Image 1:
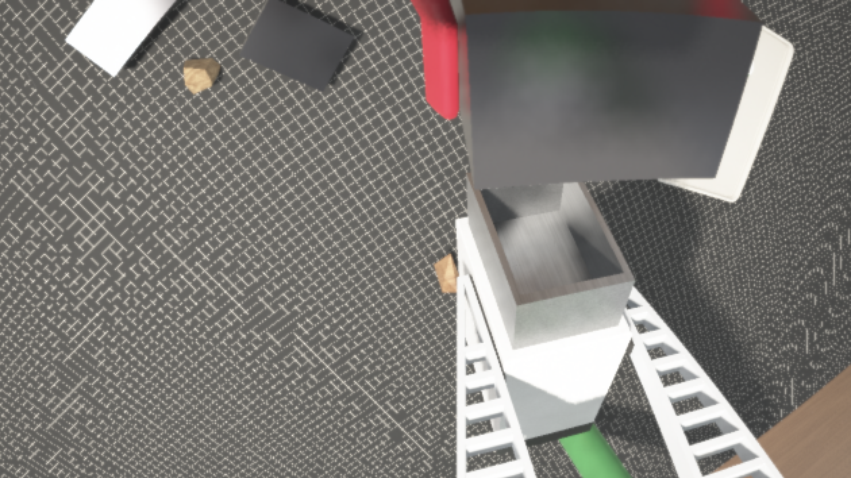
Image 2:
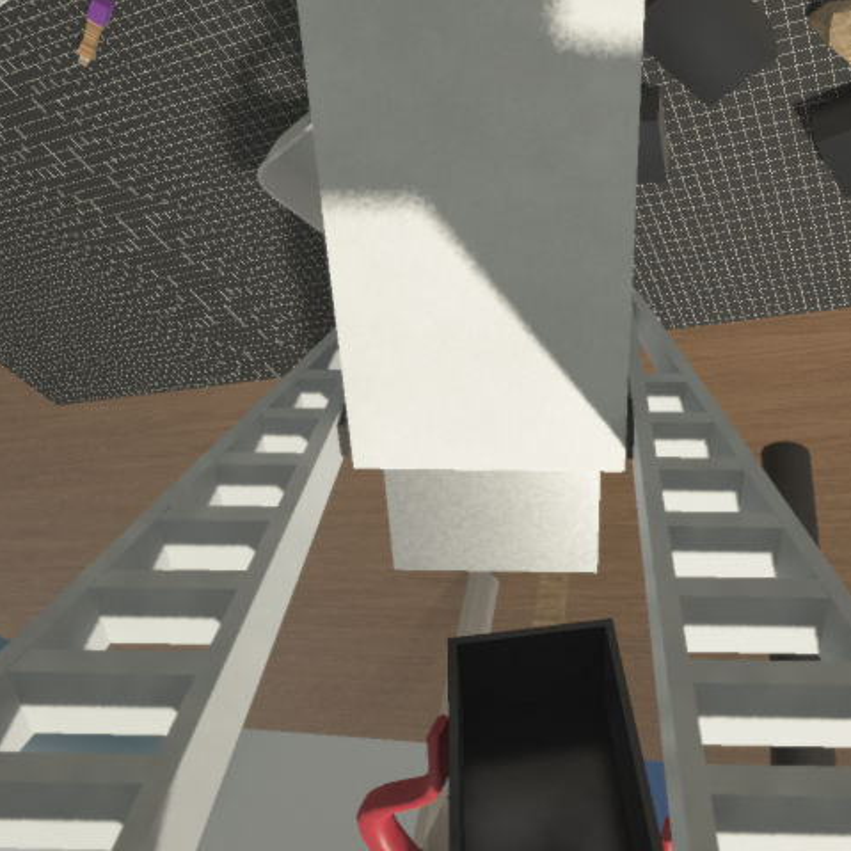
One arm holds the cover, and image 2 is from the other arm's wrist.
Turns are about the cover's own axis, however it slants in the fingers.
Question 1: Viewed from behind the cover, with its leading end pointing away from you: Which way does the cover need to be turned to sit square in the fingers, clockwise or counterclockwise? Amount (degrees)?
counterclockwise, 30°
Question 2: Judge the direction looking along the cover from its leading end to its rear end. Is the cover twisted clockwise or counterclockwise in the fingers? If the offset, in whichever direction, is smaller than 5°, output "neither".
counterclockwise
